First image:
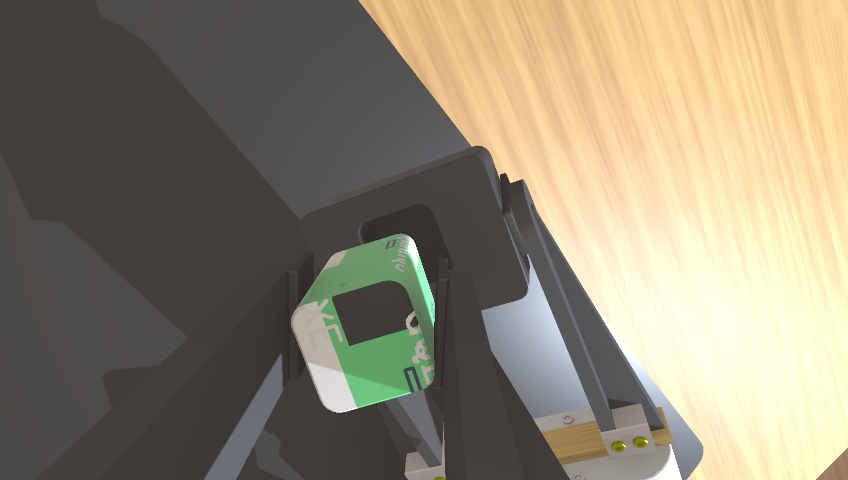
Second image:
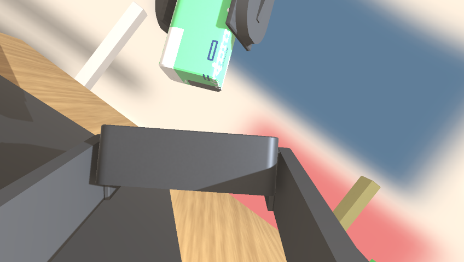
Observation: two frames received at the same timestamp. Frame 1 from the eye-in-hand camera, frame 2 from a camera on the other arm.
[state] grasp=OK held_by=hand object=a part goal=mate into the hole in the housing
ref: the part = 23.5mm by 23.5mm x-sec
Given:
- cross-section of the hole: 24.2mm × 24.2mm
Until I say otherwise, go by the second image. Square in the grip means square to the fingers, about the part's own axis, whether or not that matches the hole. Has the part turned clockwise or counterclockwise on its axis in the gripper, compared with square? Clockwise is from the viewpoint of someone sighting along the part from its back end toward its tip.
Counterclockwise
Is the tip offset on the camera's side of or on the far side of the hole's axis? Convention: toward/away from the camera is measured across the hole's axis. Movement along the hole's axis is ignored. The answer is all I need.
Camera's side
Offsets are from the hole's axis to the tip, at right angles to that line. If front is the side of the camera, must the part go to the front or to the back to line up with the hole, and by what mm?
To the back, 1.1 mm.
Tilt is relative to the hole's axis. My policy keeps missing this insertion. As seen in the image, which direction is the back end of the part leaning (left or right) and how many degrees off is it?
Right, 10 degrees
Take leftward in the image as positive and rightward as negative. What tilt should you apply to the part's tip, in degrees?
-10°
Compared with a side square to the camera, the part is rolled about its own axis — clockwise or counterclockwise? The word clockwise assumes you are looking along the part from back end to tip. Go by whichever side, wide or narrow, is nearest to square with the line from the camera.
Clockwise
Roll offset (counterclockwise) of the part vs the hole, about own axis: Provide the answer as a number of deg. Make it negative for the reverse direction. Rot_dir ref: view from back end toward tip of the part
-3
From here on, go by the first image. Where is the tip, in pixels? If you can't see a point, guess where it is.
(381, 284)
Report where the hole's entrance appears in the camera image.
(405, 250)
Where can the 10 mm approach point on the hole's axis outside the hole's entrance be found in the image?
(397, 262)
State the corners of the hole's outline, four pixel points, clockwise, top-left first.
(353, 226), (428, 200), (457, 275), (384, 298)
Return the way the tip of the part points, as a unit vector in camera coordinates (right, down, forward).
[0.02, -0.23, 0.97]
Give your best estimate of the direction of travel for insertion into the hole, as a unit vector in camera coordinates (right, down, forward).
[0.18, -0.30, 0.94]
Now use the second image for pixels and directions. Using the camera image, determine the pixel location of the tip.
(191, 79)
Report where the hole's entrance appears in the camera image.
(192, 134)
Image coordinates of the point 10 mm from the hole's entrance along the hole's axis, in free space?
(194, 110)
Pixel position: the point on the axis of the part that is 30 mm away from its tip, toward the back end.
(210, 10)
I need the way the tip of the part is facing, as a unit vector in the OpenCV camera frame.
[-0.25, 0.96, -0.08]
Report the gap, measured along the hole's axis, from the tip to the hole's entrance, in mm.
21.9 mm
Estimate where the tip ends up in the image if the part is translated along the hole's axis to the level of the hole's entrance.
(187, 134)
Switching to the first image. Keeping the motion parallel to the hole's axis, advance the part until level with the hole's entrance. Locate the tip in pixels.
(400, 257)
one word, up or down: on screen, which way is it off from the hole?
down
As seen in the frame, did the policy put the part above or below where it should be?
Below
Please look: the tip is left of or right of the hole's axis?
Left
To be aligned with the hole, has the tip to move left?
No
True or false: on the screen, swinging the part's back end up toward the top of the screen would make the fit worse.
True
